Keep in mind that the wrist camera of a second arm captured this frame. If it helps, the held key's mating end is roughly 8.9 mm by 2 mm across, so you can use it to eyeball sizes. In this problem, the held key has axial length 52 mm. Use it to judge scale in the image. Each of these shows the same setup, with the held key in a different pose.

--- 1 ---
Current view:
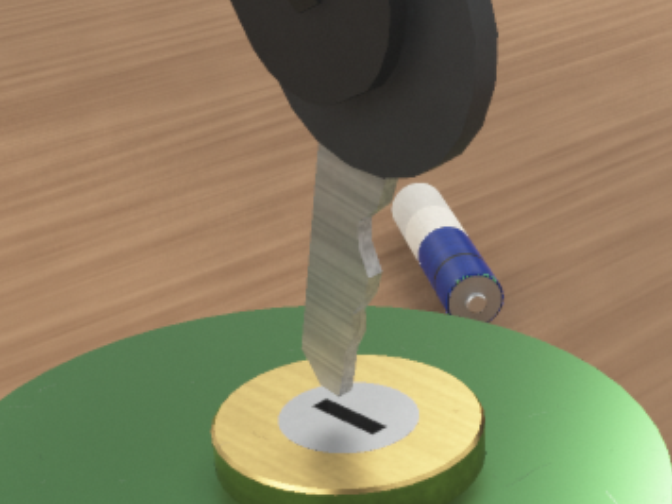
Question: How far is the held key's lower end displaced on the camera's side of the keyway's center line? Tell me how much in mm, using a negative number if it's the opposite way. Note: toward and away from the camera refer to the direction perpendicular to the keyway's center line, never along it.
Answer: -0.8
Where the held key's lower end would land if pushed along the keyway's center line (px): x=338, y=413

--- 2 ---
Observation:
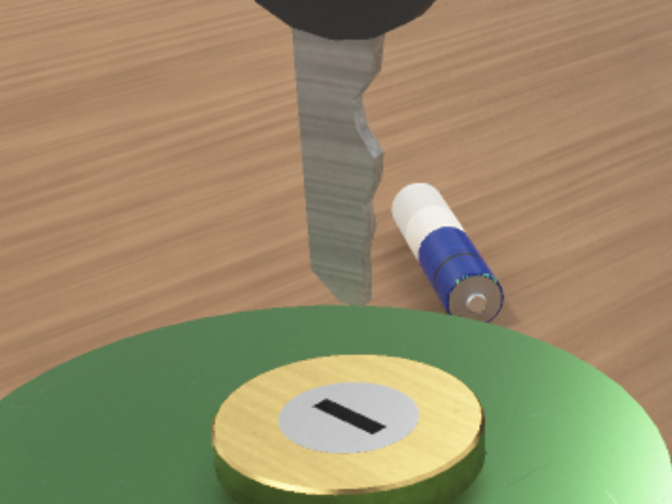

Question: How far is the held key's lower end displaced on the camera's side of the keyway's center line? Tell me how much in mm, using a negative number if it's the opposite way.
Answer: -0.7
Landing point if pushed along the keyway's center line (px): x=362, y=412
